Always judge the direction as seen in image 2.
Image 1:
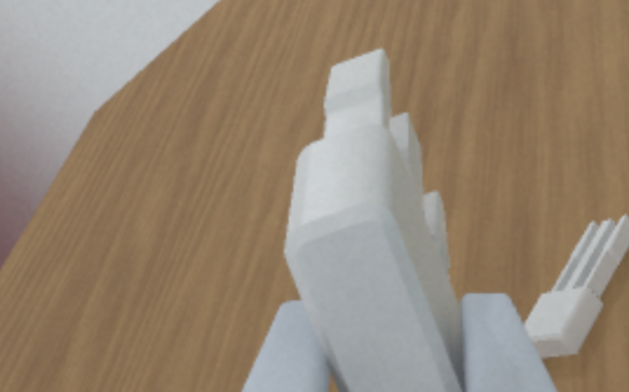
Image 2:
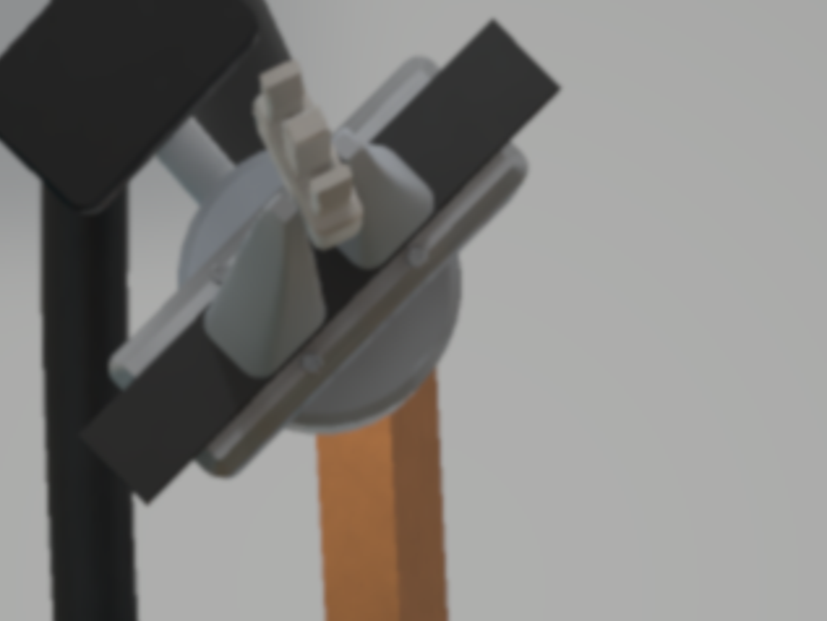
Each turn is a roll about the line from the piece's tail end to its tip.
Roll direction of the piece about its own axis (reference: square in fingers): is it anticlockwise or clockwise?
Clockwise
